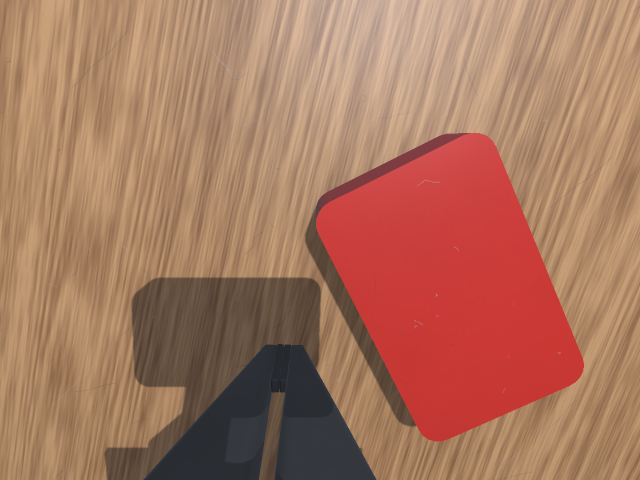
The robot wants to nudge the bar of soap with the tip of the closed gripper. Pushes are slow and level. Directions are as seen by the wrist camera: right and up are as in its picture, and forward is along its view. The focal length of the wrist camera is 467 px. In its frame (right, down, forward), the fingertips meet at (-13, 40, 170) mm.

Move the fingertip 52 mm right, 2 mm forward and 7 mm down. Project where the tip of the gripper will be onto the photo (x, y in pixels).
(424, 367)

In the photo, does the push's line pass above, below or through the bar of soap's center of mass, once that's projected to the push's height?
Below it

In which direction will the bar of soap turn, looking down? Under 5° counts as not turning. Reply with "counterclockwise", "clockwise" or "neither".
counterclockwise
